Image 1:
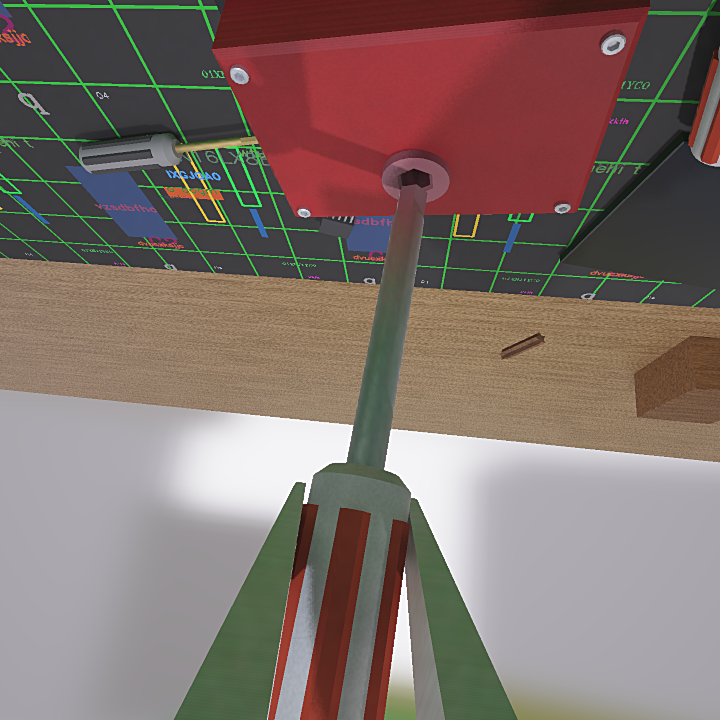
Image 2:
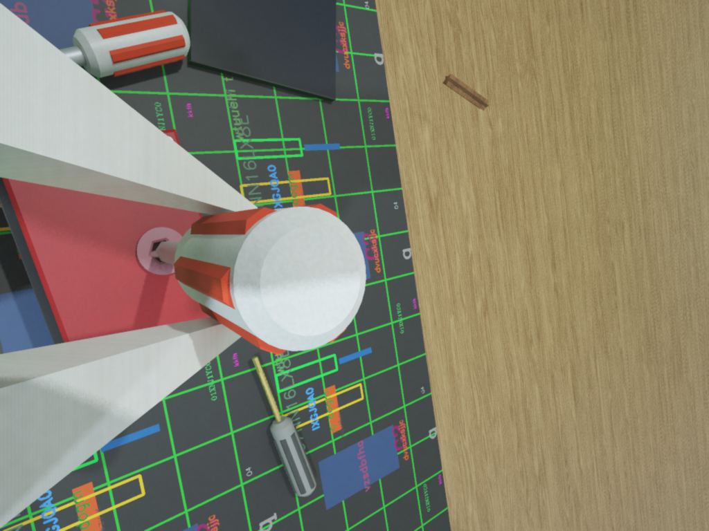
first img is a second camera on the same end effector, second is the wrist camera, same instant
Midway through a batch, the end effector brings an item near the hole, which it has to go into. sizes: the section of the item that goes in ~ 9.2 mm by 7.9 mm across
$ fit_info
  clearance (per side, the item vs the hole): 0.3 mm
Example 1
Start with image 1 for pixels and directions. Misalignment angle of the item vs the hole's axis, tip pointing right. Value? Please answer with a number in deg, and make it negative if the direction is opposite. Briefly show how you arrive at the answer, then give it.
Tip at (413, 193)
50 mm back along its center line: (387, 341)
If it were straight, that would be at (398, 348)
The difference has a component of 11.3 px left
At about 3.78 px/mm, that's 11.3 / 3.78 = 3.0 mm
Its rear end leans asin(3.0 / 50) = 3° that way, so its tip points right
Answer: +3

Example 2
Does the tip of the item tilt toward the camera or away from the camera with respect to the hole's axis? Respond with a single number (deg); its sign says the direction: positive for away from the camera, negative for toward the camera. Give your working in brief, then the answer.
Tip at (413, 193)
50 mm back along its center line: (387, 341)
If it were straight, that would be at (398, 348)
The difference has a component of 5.1 px toward the camera
At about 1.36 px/mm, that's 5.1 / 1.36 = 3.7 mm
Its rear end leans asin(3.7 / 50) = 4° that way, so its tip points away from the camera
Answer: +4

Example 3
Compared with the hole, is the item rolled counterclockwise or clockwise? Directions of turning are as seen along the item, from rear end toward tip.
clockwise
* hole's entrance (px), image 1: (415, 182)
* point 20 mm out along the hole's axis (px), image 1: (409, 239)
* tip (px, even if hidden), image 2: (166, 251)
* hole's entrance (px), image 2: (163, 251)
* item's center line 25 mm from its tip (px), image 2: (177, 253)
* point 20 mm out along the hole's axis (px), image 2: (174, 249)
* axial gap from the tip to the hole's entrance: 3.7 mm
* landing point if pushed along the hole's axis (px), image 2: (164, 251)
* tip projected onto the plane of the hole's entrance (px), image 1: (414, 183)

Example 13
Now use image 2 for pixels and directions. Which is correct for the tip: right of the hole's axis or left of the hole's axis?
right
